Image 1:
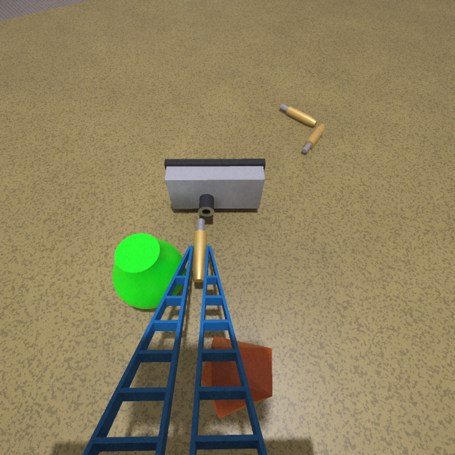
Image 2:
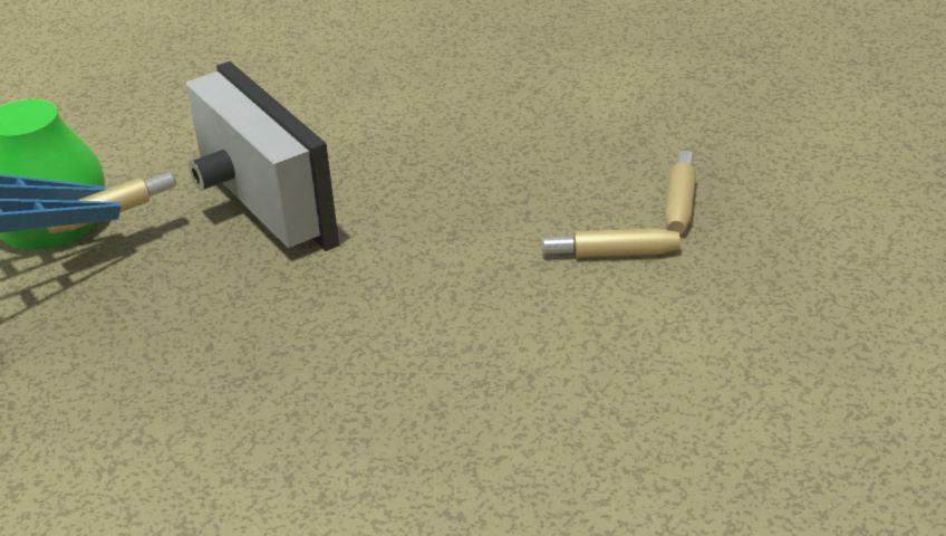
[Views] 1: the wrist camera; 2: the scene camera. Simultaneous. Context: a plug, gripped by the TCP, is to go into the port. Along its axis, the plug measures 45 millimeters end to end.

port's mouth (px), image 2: (196, 175)
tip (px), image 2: (173, 179)
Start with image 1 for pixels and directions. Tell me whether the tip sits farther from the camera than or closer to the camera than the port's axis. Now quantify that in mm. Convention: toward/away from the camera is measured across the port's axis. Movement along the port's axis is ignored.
1 mm farther
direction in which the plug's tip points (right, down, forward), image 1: [-0.03, -0.83, 0.55]
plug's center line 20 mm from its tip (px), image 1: (200, 245)
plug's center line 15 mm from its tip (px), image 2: (132, 194)
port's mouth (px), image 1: (206, 211)
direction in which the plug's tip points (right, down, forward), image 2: [0.82, -0.36, 0.44]
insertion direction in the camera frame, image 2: [0.83, -0.36, 0.43]
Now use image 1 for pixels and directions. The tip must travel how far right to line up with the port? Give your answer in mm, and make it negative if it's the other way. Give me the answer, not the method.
3
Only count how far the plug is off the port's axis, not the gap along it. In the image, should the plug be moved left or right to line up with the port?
Right
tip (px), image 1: (201, 219)
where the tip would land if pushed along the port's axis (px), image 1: (201, 212)
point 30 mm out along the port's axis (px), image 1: (204, 249)
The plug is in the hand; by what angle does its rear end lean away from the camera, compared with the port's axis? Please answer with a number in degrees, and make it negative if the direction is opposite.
-1
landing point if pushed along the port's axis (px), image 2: (191, 172)
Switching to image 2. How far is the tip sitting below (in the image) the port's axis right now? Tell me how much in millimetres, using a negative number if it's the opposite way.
-2
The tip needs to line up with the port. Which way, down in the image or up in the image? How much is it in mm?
2 mm down
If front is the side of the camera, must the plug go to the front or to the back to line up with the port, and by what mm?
To the front, 3 mm.
